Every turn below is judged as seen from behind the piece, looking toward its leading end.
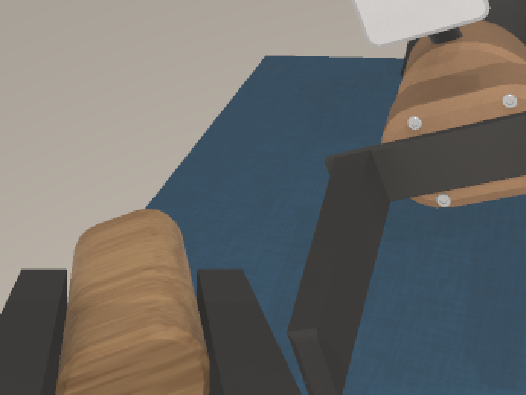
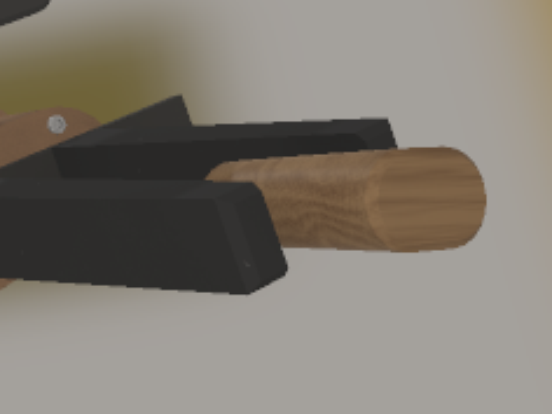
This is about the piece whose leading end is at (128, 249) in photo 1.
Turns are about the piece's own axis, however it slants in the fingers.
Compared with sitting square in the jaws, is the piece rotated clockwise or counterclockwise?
Counterclockwise
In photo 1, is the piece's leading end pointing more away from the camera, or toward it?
Away
